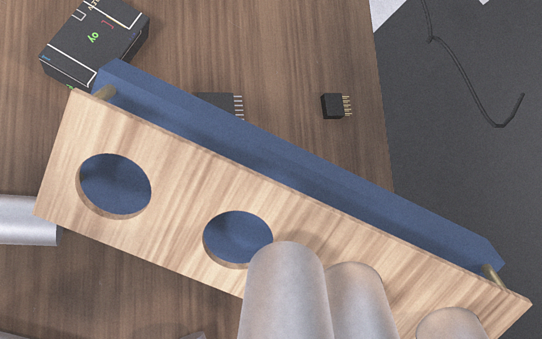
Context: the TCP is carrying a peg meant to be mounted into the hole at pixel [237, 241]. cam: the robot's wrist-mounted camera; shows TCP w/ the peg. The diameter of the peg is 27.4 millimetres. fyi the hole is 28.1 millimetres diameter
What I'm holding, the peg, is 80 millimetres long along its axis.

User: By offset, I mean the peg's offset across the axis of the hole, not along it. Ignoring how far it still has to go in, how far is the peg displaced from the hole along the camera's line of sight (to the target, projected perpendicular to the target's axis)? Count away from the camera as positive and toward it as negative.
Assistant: +1.2 mm
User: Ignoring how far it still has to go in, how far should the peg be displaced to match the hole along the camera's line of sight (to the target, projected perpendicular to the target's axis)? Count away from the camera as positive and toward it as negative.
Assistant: -1.2 mm
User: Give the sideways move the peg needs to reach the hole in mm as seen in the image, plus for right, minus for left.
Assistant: -18.4 mm
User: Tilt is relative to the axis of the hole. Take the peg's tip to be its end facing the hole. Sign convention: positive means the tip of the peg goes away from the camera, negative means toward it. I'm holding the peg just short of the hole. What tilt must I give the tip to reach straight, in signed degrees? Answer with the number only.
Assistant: -8
